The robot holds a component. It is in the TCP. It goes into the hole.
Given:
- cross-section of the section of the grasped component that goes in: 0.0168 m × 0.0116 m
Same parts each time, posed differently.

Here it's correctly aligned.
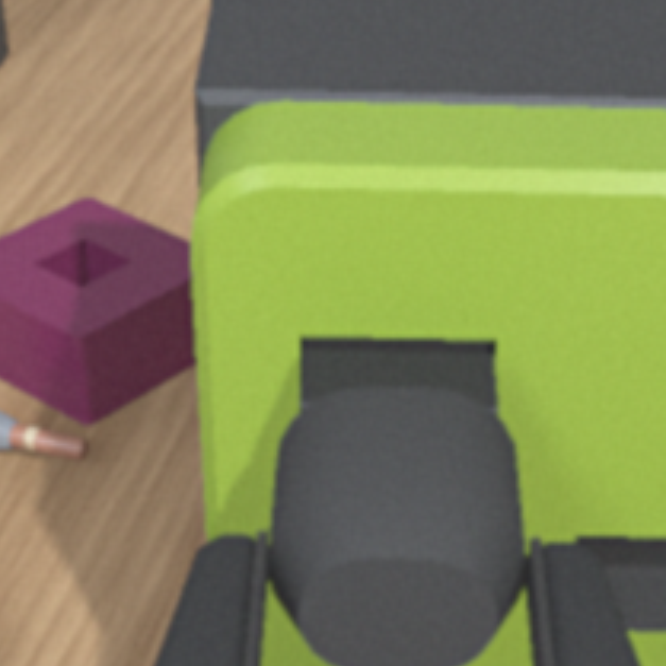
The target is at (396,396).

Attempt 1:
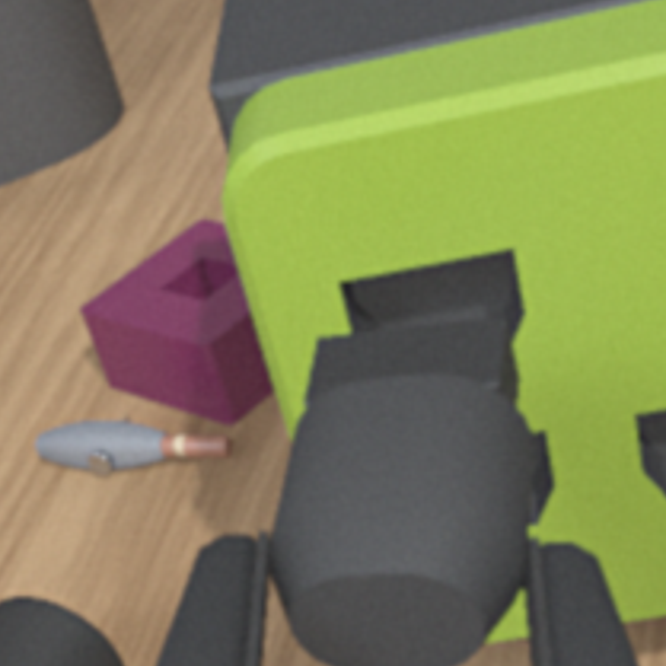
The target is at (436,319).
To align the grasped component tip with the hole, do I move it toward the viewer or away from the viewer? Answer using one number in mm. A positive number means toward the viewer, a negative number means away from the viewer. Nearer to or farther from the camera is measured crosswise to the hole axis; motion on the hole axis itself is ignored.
-6
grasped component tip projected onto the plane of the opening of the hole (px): (421,265)

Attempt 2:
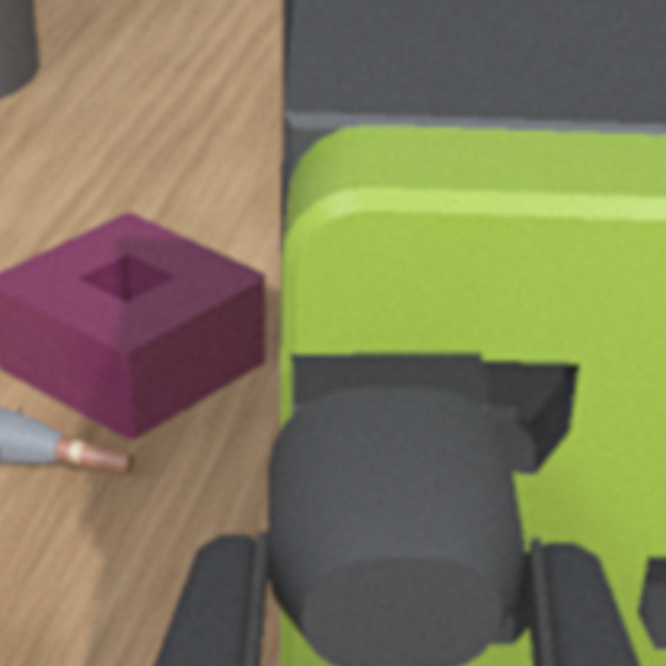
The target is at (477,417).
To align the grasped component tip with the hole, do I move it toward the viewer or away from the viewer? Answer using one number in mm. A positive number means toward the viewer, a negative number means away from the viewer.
-3
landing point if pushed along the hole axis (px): (384,395)

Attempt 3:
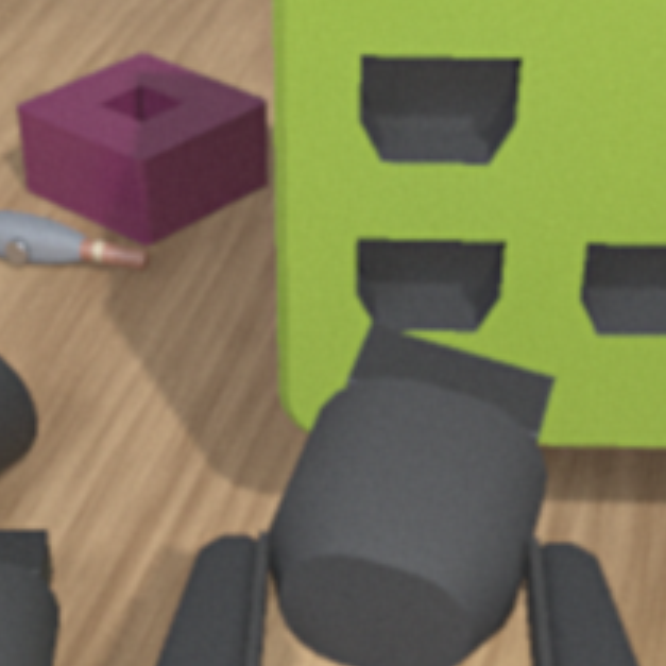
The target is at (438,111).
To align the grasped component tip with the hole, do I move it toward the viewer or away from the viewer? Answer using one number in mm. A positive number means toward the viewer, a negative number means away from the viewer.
4
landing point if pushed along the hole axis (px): (437,147)

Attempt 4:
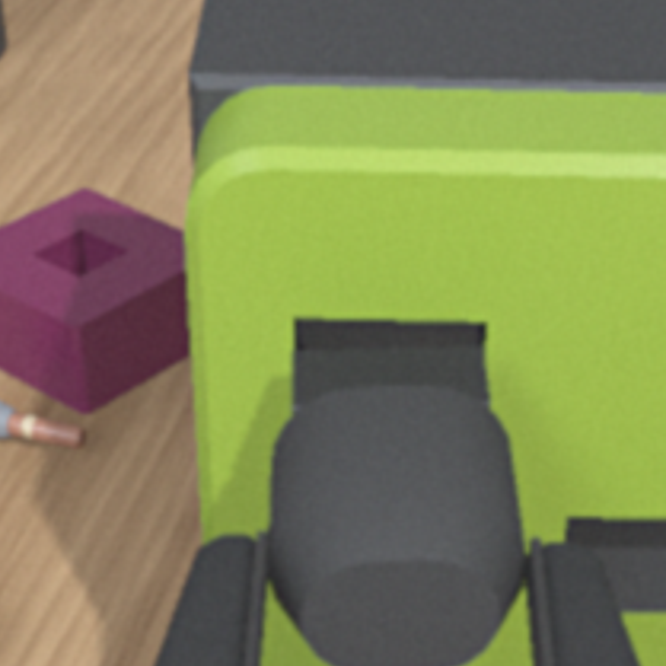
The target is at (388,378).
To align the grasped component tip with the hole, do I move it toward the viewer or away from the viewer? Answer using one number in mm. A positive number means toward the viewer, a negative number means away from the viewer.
0
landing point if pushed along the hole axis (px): (388,376)

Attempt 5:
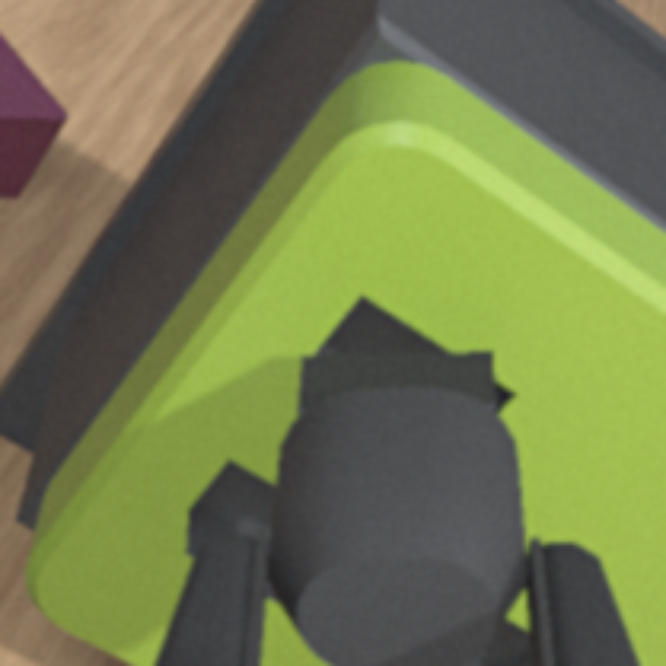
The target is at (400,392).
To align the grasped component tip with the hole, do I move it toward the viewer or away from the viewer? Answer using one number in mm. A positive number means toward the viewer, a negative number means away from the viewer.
0
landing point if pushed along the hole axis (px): (398,392)

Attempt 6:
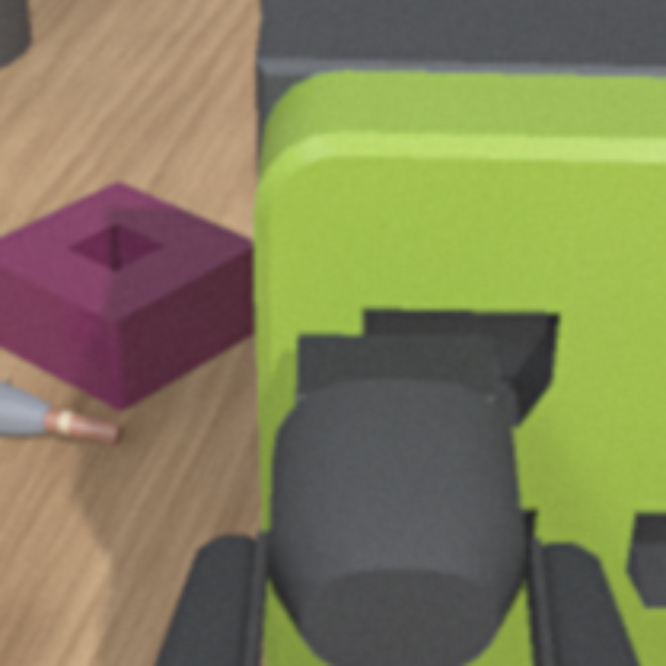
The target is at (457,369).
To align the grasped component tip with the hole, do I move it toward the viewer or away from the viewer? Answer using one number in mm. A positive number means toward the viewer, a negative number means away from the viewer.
0
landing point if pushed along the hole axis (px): (391,372)
